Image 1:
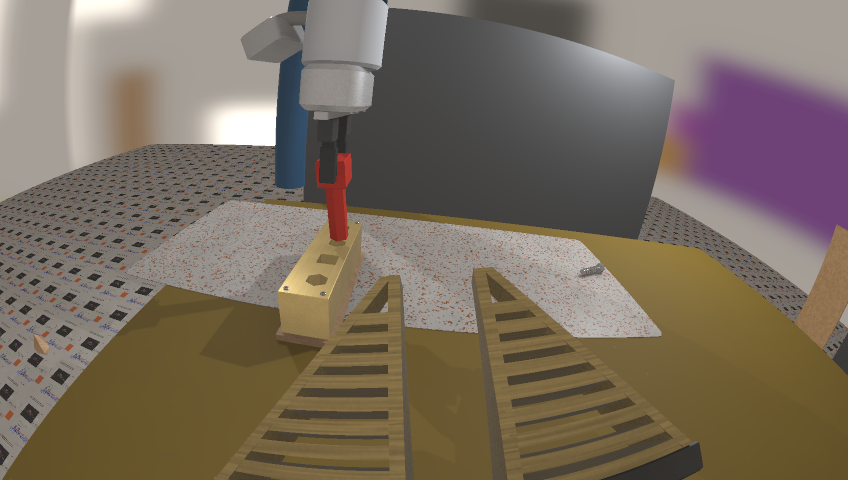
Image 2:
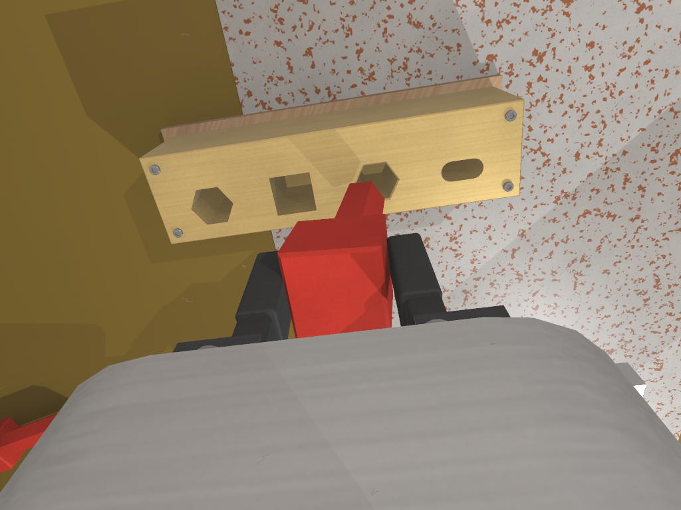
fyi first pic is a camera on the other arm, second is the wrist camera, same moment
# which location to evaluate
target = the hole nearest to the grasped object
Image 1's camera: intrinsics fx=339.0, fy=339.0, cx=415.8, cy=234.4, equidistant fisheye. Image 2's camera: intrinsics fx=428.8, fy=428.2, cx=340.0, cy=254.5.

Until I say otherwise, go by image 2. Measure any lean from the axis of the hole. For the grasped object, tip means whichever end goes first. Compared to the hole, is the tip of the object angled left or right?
Right.

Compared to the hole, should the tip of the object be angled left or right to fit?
Left.

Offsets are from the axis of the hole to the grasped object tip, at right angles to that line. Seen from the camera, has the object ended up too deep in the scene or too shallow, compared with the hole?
Too deep

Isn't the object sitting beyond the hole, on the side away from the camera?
Yes

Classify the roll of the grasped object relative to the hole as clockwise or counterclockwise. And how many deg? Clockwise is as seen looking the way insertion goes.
0°

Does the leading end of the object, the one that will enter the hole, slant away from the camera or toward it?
away

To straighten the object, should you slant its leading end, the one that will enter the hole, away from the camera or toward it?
toward

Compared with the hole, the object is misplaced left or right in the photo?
Left

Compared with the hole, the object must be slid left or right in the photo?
Right

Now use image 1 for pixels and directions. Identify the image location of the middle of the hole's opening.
(337, 242)

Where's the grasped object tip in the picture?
(339, 236)

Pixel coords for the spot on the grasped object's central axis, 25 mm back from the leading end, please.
(337, 213)

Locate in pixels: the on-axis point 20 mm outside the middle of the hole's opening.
(337, 224)

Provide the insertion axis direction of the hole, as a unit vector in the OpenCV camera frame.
[-0.11, 0.91, 0.39]

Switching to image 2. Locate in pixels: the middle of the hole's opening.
(376, 182)

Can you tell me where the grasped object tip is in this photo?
(362, 200)

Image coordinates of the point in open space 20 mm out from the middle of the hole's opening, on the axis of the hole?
(380, 198)

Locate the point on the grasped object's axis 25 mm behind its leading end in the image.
(356, 221)

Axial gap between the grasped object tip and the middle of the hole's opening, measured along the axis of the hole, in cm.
0.98 cm

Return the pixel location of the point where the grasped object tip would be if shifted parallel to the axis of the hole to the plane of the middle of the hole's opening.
(361, 192)

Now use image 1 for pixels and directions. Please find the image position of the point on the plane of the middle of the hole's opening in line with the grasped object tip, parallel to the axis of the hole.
(339, 245)

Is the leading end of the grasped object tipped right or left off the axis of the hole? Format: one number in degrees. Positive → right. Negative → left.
+6

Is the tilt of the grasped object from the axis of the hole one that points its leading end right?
yes
